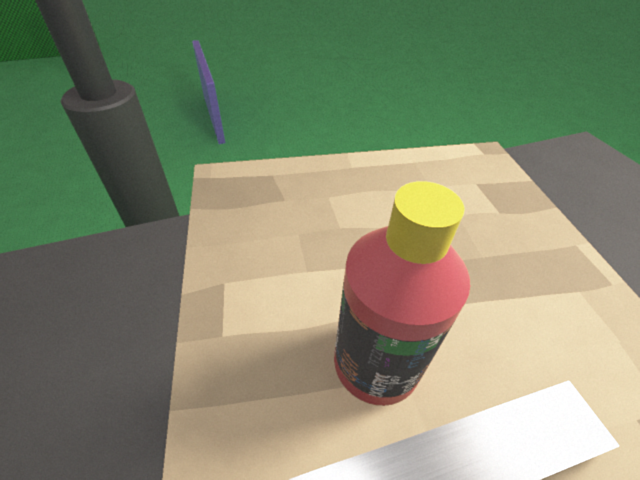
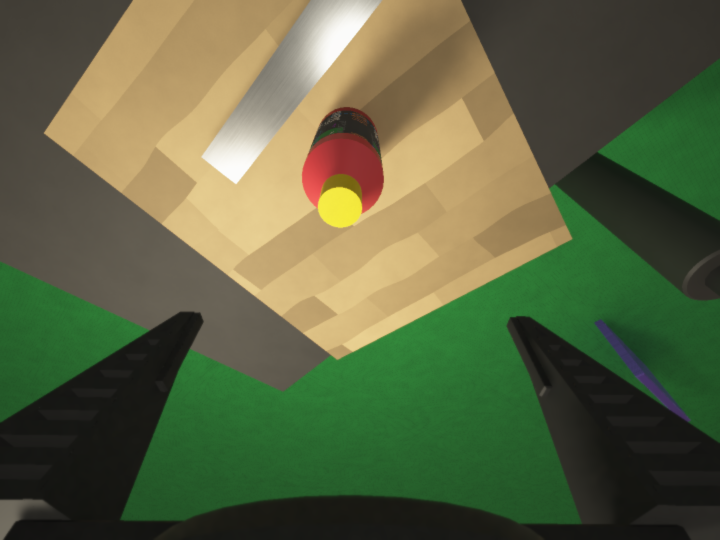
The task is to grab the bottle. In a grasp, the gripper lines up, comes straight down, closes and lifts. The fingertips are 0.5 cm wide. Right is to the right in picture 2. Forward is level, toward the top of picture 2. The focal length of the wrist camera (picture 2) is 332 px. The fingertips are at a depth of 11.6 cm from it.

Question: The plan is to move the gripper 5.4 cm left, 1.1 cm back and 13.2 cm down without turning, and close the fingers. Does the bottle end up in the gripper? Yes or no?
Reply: No

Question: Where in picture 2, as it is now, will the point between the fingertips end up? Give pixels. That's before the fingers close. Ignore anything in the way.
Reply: [279, 191]
